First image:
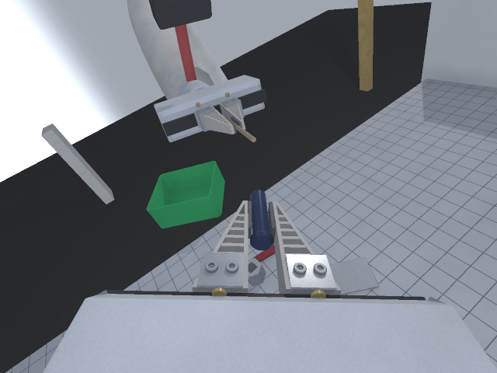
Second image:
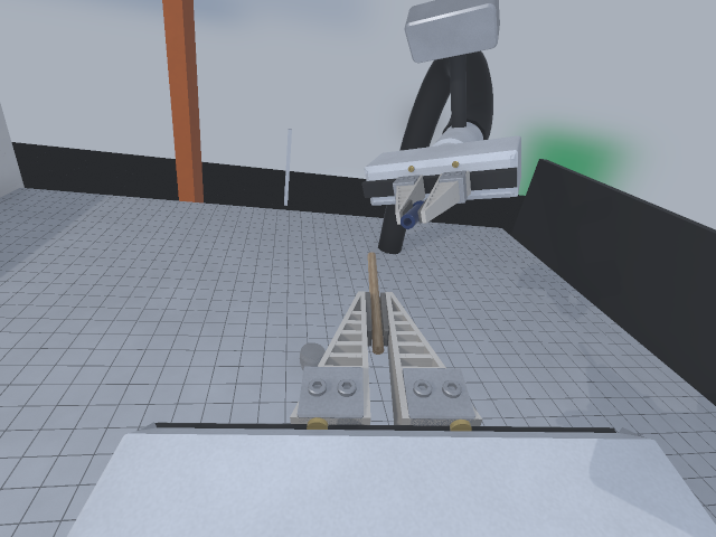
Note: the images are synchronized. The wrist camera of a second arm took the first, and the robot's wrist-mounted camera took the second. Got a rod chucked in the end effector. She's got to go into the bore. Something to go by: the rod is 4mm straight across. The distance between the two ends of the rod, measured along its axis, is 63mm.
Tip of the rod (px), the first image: (253, 139)
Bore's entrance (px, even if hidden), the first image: (257, 195)
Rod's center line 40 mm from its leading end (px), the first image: (236, 126)
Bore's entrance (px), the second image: (407, 222)
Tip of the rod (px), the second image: (371, 255)
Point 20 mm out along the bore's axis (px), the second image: (398, 230)
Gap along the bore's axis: 62 mm
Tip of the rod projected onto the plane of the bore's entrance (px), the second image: (406, 222)
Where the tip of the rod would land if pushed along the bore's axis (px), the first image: (259, 195)
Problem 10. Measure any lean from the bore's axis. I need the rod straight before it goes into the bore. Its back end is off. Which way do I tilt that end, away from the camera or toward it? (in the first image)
Toward the camera.
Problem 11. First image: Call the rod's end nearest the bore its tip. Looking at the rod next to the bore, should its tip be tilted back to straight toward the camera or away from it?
Its tip should be tilted back away from the camera.
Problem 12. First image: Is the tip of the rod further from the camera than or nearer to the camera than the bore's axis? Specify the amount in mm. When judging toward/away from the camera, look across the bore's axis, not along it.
Further, 1 mm
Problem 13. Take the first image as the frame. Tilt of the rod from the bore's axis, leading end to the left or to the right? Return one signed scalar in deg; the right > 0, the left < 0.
22
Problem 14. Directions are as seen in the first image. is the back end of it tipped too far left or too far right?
left
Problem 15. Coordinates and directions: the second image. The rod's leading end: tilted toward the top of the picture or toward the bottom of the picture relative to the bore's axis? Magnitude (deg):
Up, 10°
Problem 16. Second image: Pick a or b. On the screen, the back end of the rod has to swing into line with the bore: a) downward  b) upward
b
